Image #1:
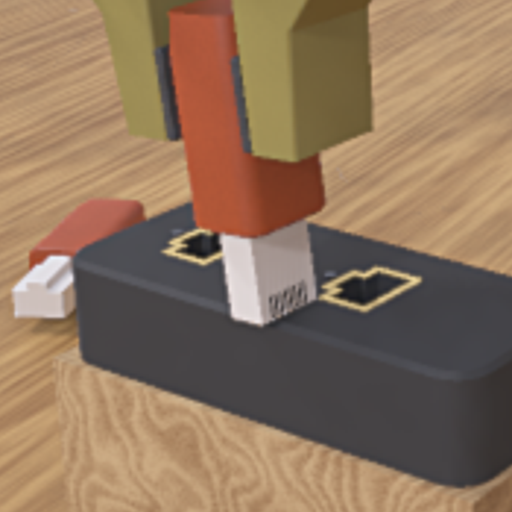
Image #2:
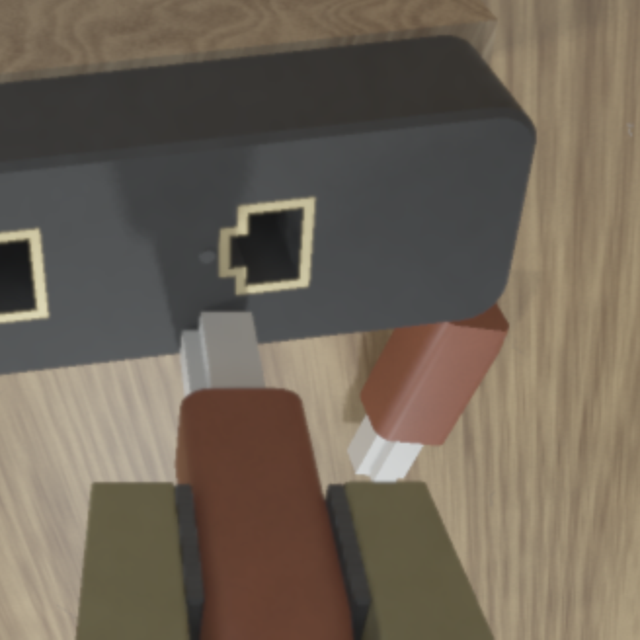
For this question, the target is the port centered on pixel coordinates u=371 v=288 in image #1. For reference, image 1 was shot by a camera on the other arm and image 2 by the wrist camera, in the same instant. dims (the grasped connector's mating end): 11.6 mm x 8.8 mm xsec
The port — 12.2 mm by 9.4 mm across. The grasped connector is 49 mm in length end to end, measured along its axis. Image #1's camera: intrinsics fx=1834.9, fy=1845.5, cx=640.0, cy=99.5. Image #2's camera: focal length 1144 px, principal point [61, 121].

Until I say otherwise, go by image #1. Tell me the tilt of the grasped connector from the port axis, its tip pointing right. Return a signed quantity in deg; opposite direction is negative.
4
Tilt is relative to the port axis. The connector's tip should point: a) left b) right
a
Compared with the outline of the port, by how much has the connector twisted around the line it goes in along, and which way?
Clockwise, 4°.
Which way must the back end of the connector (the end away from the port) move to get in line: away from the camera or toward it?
Toward it
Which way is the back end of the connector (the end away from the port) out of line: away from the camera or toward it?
Away from the camera
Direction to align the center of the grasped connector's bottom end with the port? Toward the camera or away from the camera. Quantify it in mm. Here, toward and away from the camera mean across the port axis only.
away, 6.9 mm
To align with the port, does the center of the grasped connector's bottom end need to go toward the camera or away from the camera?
away
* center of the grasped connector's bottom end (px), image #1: [275, 309]
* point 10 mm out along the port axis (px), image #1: [368, 230]
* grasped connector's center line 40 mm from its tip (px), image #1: [240, 59]
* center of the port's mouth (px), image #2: [274, 247]
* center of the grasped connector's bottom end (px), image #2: [222, 342]
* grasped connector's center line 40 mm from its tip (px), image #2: [267, 621]
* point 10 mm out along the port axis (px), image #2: [295, 301]
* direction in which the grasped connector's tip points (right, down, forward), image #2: [0.00, -0.57, 0.82]
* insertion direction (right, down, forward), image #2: [-0.10, -0.55, 0.83]
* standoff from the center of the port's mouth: 0.6 mm
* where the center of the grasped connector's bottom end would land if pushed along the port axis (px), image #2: [221, 339]
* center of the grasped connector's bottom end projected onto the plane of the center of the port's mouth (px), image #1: [275, 313]
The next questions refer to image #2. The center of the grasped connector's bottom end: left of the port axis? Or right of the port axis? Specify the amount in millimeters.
left, 10.3 mm
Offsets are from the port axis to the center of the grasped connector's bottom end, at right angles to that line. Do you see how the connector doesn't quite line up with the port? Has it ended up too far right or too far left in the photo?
It's ended up too far left.
